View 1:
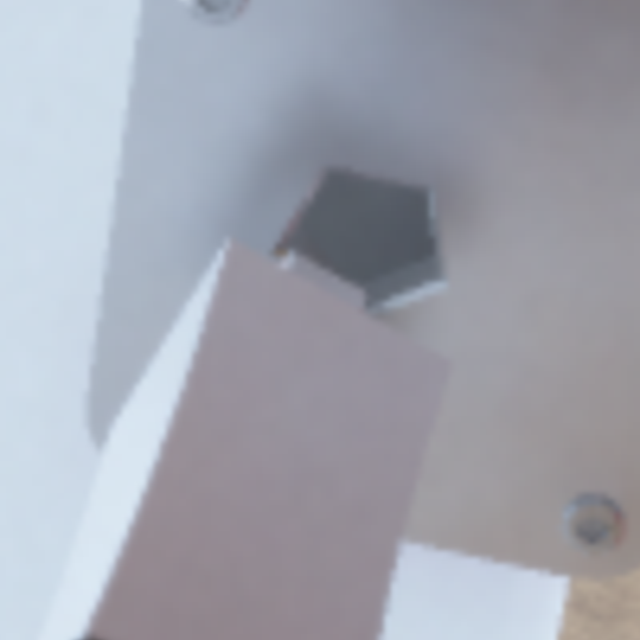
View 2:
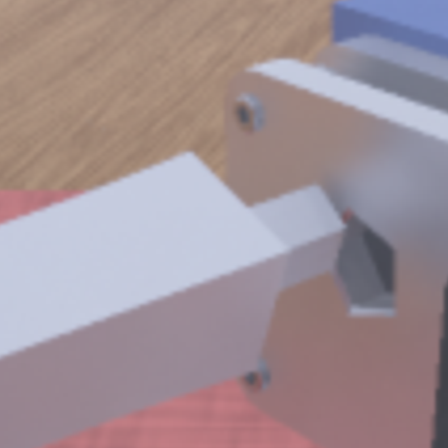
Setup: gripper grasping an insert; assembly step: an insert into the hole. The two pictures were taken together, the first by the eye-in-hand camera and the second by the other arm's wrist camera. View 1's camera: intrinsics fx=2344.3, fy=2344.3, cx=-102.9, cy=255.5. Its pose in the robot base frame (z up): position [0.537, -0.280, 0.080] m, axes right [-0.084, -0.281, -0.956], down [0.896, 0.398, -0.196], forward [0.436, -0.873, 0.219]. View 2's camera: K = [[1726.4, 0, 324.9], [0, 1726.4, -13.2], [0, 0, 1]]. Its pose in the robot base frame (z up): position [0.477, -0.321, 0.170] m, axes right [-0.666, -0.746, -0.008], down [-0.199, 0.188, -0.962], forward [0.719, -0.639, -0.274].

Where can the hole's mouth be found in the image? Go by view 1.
(364, 244)

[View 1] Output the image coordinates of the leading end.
(303, 313)

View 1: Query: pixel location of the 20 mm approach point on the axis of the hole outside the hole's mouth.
(332, 360)

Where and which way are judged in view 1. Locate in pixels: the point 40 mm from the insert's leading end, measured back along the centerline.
(217, 587)

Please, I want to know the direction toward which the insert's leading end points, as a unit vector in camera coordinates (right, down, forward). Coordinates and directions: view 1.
[0.28, -0.40, 0.87]

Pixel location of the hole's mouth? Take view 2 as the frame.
(360, 267)

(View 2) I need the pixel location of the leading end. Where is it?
(317, 225)

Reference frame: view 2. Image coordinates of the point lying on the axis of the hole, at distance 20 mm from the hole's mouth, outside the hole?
(224, 321)

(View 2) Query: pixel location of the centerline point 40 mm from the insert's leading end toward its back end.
(22, 334)

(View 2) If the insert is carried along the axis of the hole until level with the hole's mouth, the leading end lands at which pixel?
(324, 223)

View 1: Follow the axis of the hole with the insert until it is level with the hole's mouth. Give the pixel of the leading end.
(304, 307)

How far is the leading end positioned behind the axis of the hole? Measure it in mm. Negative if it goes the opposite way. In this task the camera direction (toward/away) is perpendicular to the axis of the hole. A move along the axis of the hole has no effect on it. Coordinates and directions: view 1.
6.4

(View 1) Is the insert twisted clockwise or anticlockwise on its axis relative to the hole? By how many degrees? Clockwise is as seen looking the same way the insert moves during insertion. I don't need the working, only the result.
Clockwise, 20 degrees

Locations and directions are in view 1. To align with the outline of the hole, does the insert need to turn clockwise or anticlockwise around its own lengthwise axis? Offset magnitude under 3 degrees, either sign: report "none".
Anticlockwise

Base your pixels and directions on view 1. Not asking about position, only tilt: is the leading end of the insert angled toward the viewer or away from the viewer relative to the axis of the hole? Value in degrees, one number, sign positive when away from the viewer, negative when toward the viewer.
0

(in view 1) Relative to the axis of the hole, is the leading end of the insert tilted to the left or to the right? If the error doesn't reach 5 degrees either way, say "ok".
ok
